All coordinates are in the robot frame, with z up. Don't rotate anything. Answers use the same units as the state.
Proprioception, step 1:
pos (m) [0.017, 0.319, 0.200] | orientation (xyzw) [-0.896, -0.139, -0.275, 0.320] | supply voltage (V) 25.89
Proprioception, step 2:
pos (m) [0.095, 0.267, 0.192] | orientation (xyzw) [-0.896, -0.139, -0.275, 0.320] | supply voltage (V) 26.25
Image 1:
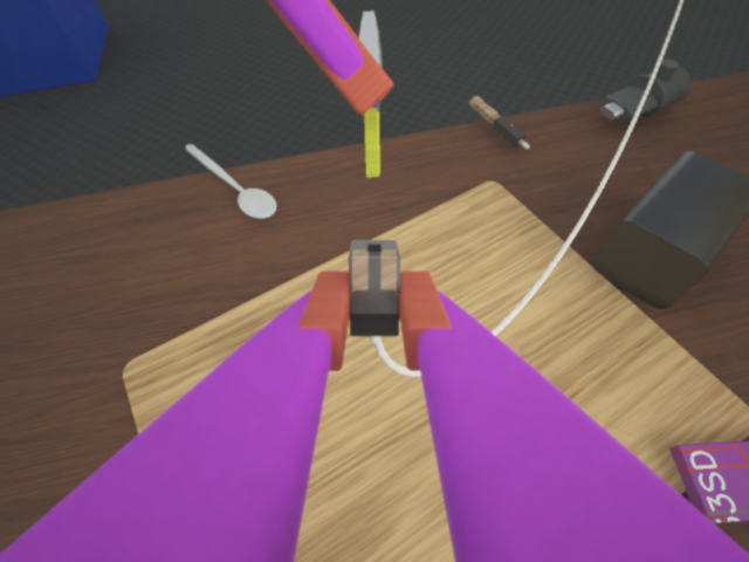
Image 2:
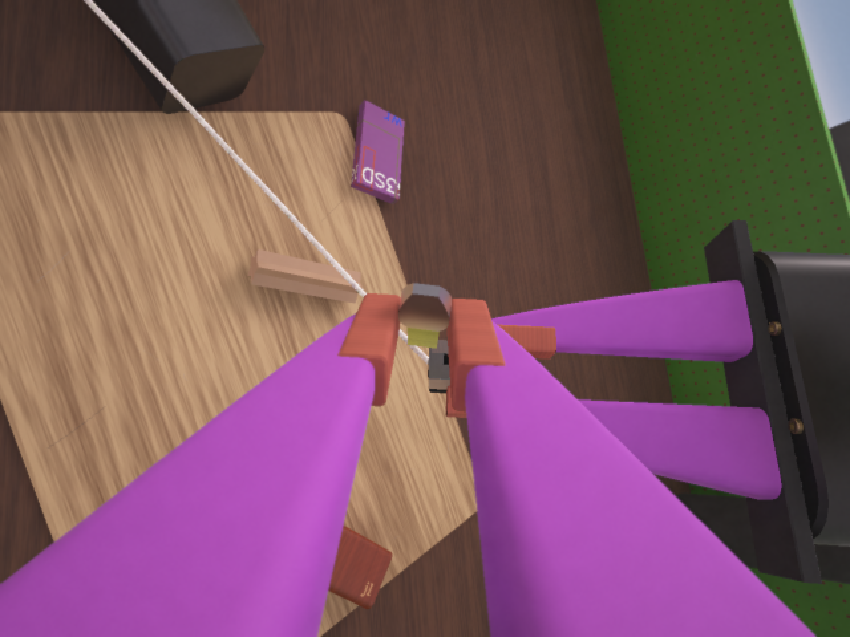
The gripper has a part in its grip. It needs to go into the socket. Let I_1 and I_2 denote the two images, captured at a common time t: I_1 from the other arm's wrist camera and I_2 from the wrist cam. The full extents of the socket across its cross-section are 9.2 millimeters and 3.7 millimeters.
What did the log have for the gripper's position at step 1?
[0.017, 0.319, 0.200]

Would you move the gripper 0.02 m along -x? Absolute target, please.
[0.075, 0.267, 0.192]
